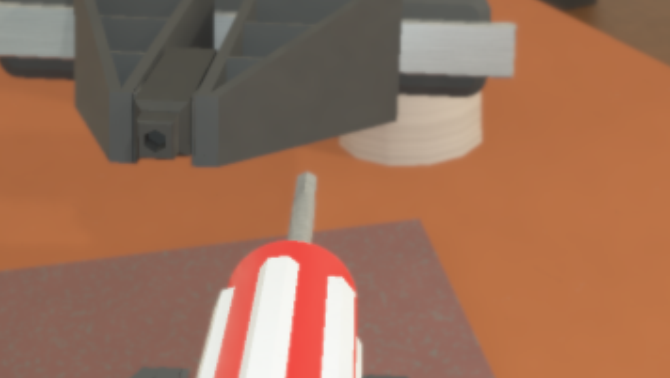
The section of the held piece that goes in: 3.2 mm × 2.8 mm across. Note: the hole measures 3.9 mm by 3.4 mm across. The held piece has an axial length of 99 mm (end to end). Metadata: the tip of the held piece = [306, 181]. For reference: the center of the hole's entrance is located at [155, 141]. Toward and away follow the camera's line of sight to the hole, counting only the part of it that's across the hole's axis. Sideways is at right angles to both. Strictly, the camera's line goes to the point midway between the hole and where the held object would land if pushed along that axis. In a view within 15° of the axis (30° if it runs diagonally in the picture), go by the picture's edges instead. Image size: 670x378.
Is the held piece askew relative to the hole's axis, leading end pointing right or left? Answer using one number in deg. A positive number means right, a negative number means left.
-1
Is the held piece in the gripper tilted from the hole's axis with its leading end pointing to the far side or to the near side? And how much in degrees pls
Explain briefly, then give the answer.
If it were straight, the held piece would be seen about 21° from end-on
It's seen about 19° from end-on
Its rear end leans 21 - 19 = 2° to the near side, so its leading end points to the far side
Answer: Far side, 2 deg
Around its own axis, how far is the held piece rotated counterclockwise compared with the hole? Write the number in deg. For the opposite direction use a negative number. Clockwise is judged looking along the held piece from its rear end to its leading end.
+2
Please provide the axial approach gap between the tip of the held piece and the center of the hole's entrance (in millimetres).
9.4 mm
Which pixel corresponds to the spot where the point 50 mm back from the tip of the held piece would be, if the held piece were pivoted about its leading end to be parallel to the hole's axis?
[274, 335]
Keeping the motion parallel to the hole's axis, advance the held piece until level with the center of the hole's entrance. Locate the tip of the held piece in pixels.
[311, 159]
